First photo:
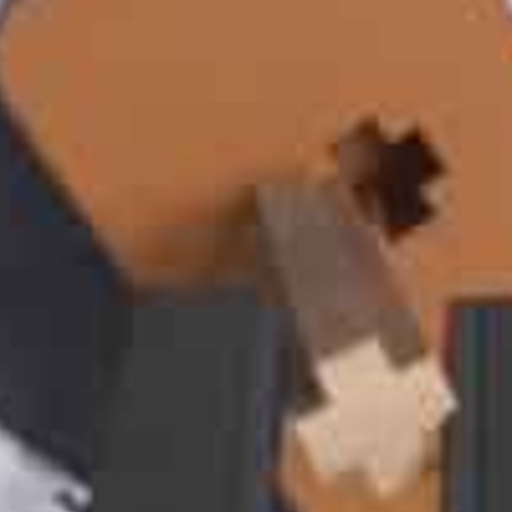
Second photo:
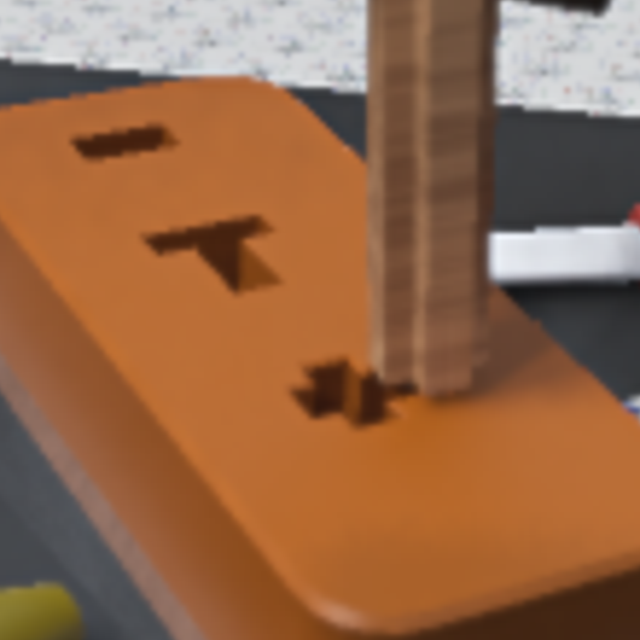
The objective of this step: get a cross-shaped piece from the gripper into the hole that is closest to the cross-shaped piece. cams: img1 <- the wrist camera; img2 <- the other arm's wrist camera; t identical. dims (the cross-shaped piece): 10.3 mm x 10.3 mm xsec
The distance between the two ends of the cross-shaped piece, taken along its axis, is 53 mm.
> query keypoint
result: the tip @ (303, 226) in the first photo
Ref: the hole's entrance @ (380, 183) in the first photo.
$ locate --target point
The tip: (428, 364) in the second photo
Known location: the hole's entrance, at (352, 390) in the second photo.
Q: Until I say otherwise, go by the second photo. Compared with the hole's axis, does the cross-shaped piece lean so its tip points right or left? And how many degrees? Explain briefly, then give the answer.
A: Tip at (428, 364)
30 mm back along its center line: (431, 79)
If it were straight, that would be at (460, 73)
The difference has a component of 28.5 px left
At about 11.57 px/mm, that's 28.5 / 11.57 = 2.5 mm
Its tail end leans asin(2.5 / 30) = 5° that way, so its tip points right
So: 5° right
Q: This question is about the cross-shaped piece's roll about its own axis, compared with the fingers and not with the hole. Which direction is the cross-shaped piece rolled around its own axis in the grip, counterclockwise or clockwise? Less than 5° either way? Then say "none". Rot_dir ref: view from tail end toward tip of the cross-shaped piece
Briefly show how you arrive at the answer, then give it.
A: Across its tip, its midline runs from (376, 375) to (478, 353)
Square in the fingers, that would run from (373, 360) to (482, 367)
So it's rolled about 26° counterclockwise
So: counterclockwise
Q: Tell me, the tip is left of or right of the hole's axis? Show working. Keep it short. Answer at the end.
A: Tip at (428, 364), hole at (352, 390)
Gap along the axis ≈ 1.6 mm
Pushed straight in, it lands at (426, 378)
Its miss has a component of 72.8 px right
Scale that way ≈ 10.57 px/mm
Offset = 72.8 / 10.57 = 6.9 mm
So: right
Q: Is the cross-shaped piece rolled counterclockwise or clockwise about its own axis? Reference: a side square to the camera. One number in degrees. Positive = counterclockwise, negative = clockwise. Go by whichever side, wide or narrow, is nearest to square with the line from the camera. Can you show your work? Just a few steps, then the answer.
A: Across its tip, its midline runs from (376, 375) to (478, 353)
Square to the camera, that would run from (373, 363) to (482, 364)
So it's rolled about 21° counterclockwise
So: 21
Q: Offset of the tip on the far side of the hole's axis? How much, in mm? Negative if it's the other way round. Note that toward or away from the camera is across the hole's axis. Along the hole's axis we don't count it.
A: 3.4
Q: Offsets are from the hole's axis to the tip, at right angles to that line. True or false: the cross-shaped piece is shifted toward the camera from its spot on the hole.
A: False
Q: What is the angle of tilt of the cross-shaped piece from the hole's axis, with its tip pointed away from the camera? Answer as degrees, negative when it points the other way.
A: 3
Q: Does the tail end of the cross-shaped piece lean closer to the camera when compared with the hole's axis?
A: yes
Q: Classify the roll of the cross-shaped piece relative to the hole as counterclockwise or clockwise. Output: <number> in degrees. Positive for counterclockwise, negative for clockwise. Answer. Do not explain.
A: -9
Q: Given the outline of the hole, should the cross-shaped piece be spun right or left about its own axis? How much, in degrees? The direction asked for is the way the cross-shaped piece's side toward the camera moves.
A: 9° right
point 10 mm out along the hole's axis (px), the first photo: (385, 215)
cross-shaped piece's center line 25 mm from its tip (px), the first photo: (332, 304)
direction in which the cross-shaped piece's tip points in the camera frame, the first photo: [-0.15, -0.19, 0.97]
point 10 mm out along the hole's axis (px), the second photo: (360, 299)
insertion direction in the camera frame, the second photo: [-0.09, 0.80, 0.59]
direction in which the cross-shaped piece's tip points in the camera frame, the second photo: [-0.01, 0.78, 0.63]
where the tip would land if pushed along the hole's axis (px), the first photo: (303, 221)
